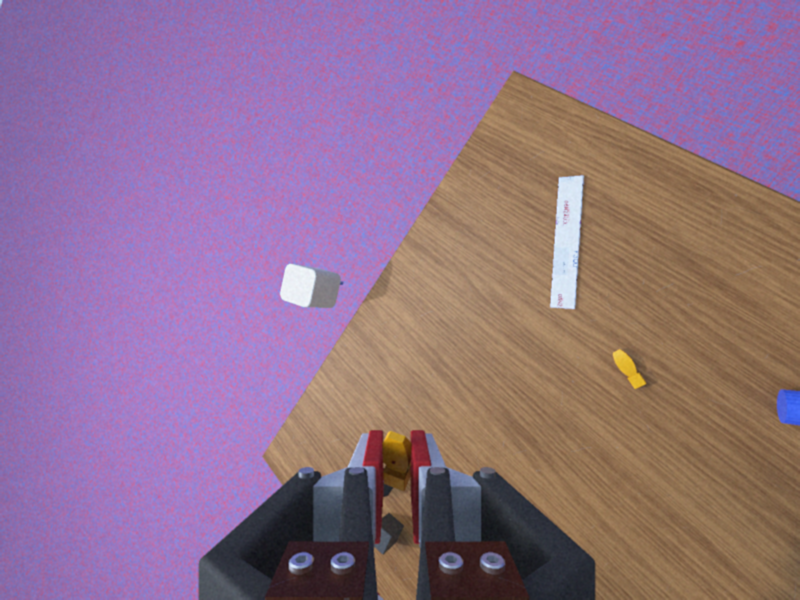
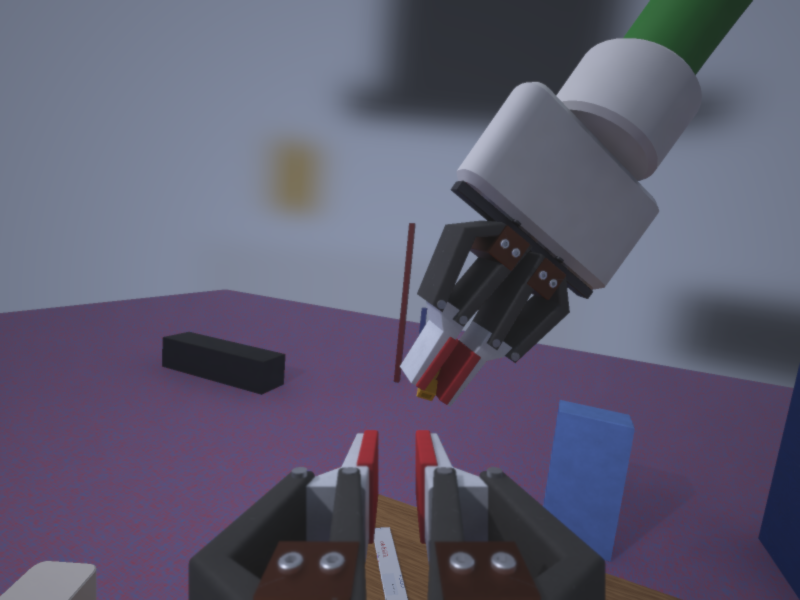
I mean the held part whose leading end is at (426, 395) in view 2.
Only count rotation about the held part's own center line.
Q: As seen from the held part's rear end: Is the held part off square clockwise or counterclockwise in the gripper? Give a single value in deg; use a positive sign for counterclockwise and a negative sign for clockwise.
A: -23
